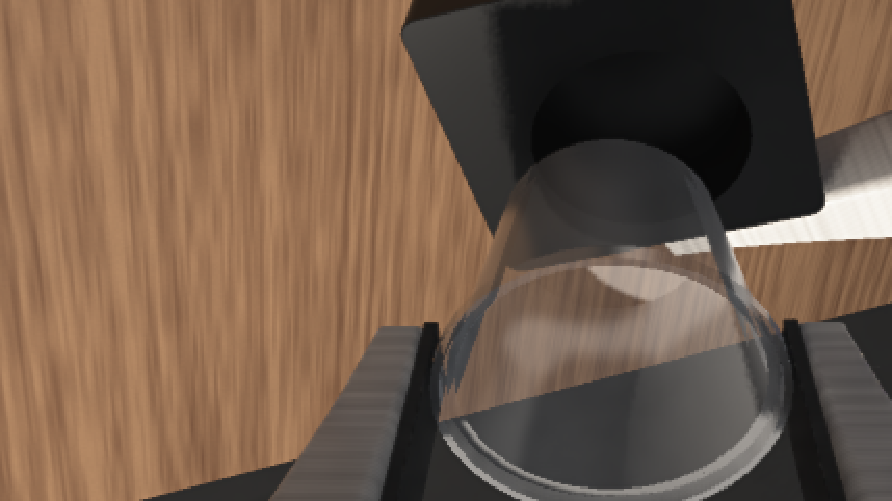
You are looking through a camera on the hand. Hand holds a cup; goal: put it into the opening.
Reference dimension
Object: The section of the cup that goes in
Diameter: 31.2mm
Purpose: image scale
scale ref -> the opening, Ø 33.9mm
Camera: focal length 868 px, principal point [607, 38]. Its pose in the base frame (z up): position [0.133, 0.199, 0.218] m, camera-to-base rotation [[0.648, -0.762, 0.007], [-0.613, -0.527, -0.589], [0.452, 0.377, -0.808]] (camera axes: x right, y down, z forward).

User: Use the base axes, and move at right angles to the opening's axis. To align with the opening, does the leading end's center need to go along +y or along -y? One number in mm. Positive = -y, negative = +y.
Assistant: -2
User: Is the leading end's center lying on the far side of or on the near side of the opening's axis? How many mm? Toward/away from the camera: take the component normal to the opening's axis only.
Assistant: Far side, 7 mm
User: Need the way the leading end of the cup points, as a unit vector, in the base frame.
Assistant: [0.34, -0.29, -0.89]
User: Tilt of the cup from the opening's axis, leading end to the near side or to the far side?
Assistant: Far side
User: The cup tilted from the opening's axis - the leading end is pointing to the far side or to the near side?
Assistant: Far side
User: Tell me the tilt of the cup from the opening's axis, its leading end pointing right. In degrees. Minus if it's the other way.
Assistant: 0
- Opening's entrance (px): [641, 143]
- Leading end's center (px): [609, 228]
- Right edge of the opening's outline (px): [751, 138]
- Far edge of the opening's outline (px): [643, 223]
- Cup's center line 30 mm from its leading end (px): [611, 394]
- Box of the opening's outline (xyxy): [531, 51, 751, 223]
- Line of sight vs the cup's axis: 39°
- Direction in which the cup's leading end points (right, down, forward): [0.00, -0.45, 0.89]
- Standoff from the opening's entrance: 11 mm
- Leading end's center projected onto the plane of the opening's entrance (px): [608, 178]
